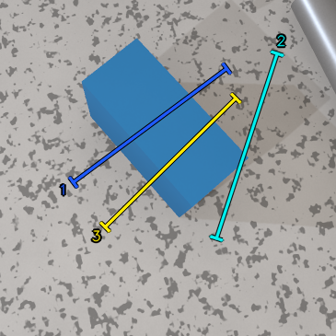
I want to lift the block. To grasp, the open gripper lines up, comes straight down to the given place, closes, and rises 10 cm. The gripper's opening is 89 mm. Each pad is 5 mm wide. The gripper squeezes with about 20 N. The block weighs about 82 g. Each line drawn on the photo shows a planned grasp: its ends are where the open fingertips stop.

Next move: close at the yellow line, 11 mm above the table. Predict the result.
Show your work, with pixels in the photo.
Open fingertips: (105, 227) and (235, 98)
Way in: clear.
The fingers overlap it by 34 mm from their tips.
Width at the pads: 30 mm
Once gripped, the pads press on it about 5° from head-on.
Weight: about 82 g
Center of mass: (159, 134), 12 mm horizontally from the middle of where it's gripped
The pads can hold that.
Answer: It's held firmly, and lifts cleanly.
